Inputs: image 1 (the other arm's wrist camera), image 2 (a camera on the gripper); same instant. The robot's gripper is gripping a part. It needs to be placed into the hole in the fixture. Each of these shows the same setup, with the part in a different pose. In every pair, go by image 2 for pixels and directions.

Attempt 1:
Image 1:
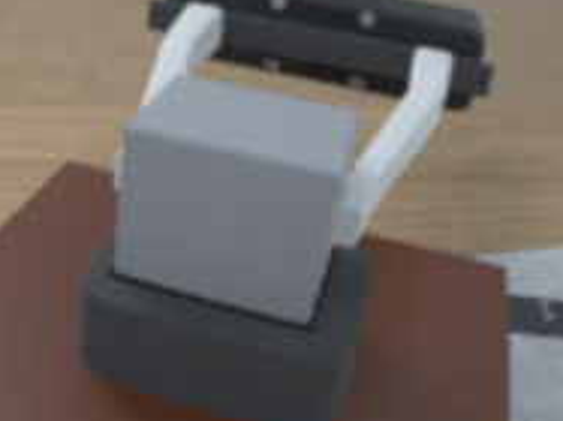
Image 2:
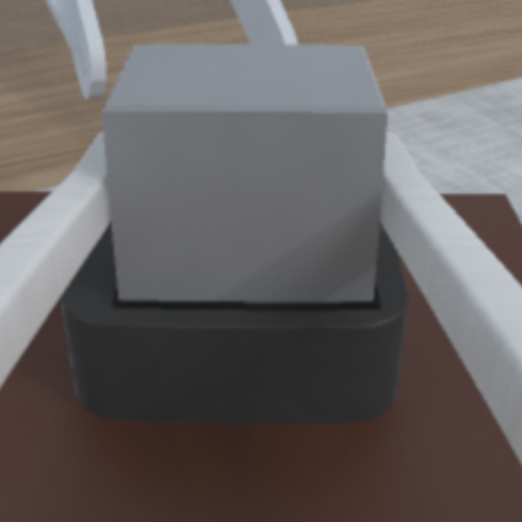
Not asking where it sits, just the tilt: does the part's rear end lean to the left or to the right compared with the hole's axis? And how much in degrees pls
0 deg

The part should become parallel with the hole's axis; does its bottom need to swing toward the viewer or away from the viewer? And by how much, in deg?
0 deg
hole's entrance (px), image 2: (247,256)
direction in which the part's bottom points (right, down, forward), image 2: [0.00, 0.91, 0.42]

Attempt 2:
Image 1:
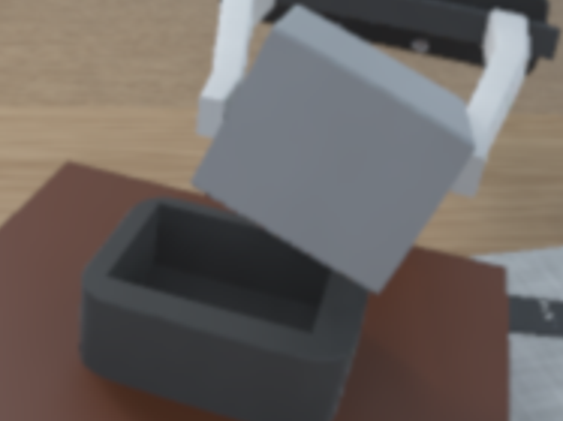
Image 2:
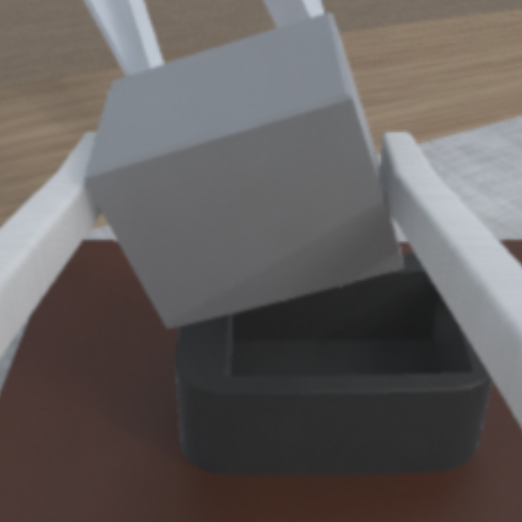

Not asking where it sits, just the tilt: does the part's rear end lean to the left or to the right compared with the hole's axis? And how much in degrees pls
18 deg left

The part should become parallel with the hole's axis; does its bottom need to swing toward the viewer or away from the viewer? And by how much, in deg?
9 deg toward
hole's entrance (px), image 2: (343,319)
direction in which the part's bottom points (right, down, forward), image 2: [0.33, 0.79, 0.51]

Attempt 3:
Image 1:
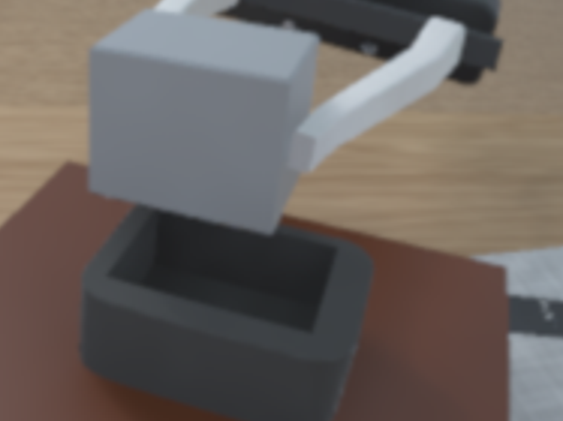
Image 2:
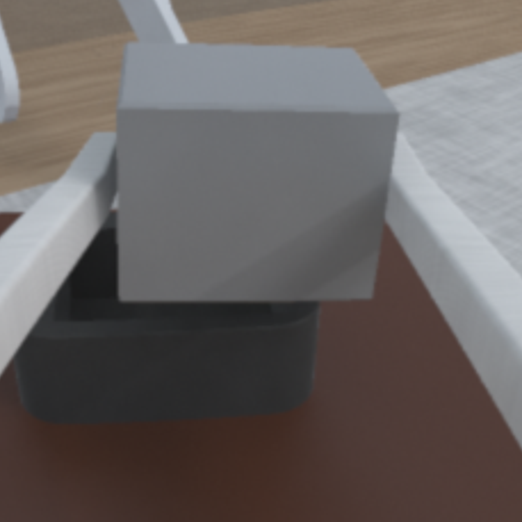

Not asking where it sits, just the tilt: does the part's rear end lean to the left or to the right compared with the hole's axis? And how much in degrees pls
2 deg right

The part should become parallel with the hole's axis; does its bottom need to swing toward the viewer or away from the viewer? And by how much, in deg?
0 deg
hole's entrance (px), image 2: (171,268)
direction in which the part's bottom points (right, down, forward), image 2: [-0.06, 0.91, 0.41]
